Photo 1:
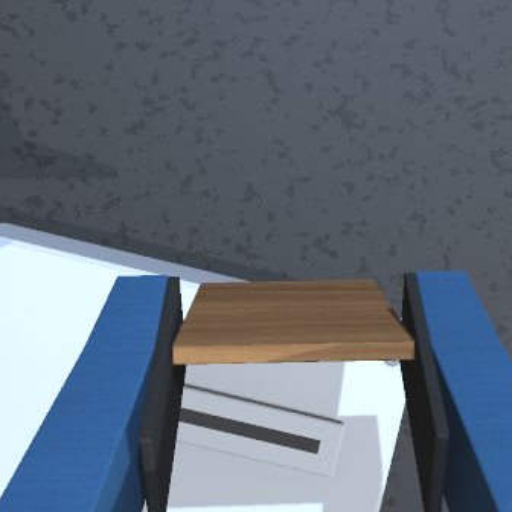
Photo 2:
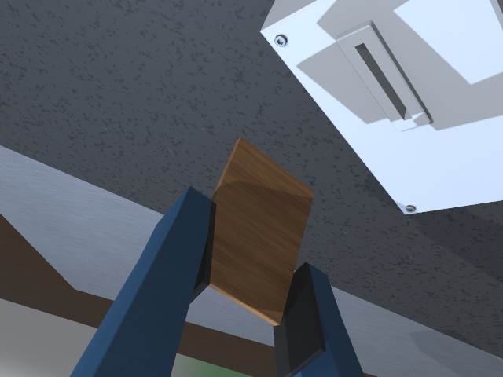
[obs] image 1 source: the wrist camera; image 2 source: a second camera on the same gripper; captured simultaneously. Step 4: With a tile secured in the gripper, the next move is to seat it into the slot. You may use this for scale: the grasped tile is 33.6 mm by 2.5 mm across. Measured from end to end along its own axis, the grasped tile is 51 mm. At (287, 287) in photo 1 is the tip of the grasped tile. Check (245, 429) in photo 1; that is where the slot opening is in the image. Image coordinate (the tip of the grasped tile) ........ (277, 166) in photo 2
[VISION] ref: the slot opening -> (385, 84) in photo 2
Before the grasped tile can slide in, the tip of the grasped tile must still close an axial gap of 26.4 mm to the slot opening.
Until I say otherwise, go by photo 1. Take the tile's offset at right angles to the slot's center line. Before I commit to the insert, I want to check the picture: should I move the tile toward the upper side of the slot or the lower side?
Move it toward the lower side in the picture.
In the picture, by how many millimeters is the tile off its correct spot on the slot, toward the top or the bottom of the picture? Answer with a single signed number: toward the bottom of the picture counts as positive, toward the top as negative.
-34.5 mm
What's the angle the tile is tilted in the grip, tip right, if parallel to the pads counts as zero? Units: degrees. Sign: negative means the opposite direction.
-1
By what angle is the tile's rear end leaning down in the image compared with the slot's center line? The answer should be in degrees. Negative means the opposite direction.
4
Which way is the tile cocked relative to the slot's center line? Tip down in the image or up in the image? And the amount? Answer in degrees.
up, 4 degrees
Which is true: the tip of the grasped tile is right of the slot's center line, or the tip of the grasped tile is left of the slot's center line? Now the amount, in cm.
right, 0.96 cm
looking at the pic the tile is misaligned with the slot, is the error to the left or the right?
to the right
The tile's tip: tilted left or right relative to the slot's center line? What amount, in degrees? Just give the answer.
left, 1 degree
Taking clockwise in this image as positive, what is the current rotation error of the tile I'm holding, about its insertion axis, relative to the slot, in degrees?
-14°
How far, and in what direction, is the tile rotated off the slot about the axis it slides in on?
14 degrees counterclockwise
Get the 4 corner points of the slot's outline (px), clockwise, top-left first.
(172, 405), (320, 440), (317, 454), (169, 419)
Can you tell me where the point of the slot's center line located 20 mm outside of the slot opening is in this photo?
(239, 455)
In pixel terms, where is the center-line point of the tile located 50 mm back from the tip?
(294, 350)
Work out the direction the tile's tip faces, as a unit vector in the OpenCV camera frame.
[-0.04, -0.07, 1.00]
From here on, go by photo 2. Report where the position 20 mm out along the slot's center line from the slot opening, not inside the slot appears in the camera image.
(375, 127)
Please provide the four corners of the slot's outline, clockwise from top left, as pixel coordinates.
(354, 46), (363, 42), (412, 118), (403, 120)
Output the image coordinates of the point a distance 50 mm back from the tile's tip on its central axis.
(233, 293)
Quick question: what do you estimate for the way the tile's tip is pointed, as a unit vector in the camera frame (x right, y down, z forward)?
[0.28, -0.75, 0.61]
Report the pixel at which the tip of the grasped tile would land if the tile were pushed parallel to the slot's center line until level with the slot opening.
(296, 113)
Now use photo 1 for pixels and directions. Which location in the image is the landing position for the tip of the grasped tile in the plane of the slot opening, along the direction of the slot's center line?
(287, 275)
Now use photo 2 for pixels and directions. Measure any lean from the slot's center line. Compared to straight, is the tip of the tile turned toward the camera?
No
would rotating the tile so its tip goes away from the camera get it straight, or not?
no
